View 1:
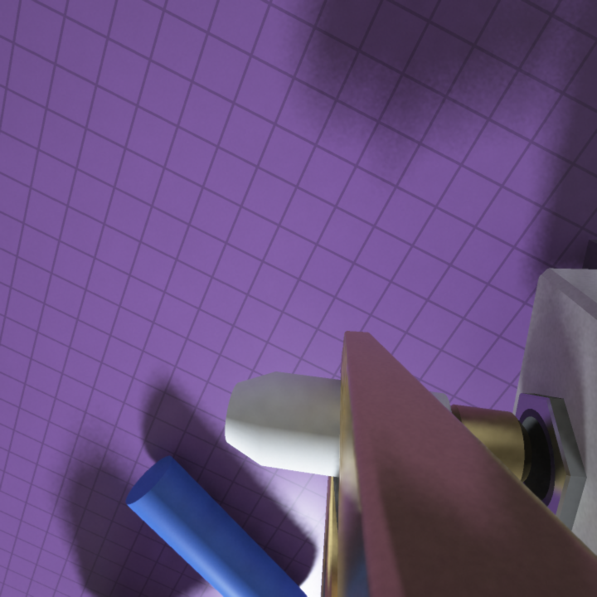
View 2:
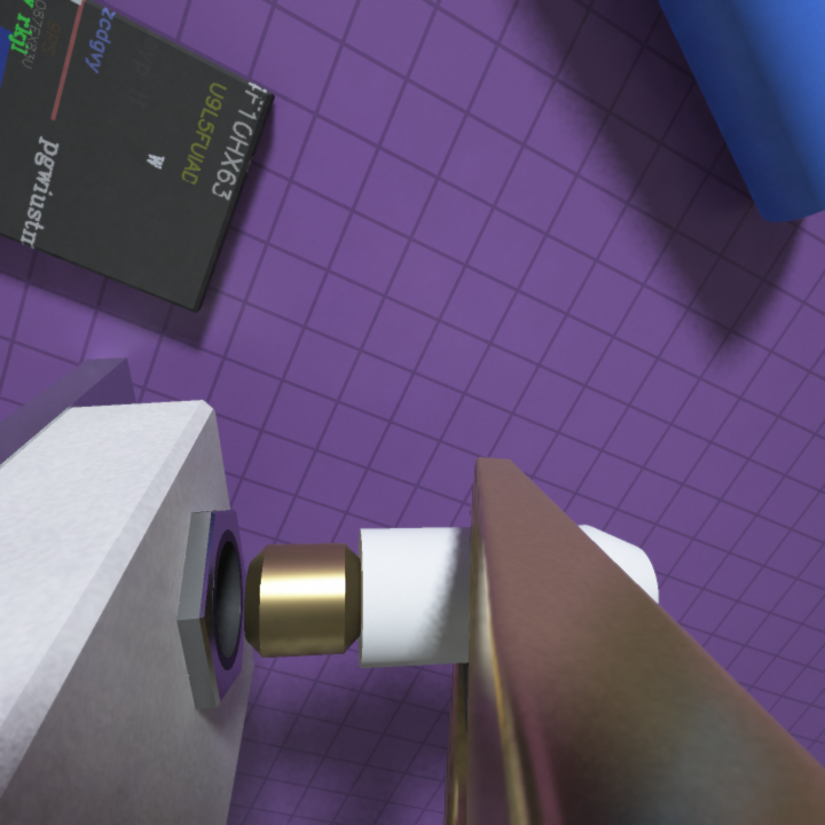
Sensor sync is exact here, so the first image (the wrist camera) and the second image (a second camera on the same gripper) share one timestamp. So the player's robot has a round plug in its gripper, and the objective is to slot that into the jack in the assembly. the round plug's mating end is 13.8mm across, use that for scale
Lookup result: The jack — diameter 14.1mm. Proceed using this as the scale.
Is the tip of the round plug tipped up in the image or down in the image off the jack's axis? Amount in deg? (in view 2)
up, 4 deg
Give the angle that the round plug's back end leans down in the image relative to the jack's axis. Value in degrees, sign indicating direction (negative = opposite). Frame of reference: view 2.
4
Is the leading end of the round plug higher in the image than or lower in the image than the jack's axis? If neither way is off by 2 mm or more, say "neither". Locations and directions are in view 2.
neither
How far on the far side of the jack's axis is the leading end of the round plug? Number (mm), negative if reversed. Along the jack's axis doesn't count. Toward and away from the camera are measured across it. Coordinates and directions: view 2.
0.5
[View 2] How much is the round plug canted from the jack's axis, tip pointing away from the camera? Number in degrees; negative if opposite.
-3
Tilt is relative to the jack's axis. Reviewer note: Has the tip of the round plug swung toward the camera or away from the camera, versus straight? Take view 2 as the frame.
The tip has swung 3° toward the camera.
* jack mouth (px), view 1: (533,457)
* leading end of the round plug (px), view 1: (519,452)
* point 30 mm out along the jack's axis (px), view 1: (364,444)
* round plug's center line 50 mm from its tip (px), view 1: (248,414)
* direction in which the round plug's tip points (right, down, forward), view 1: [0.99, 0.11, -0.10]
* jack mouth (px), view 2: (229,597)
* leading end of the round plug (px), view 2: (249,600)
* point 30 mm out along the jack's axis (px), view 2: (462,575)
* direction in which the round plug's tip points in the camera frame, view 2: [-0.99, -0.01, -0.15]
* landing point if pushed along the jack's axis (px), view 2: (230,602)
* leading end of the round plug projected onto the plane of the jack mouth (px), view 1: (534,453)
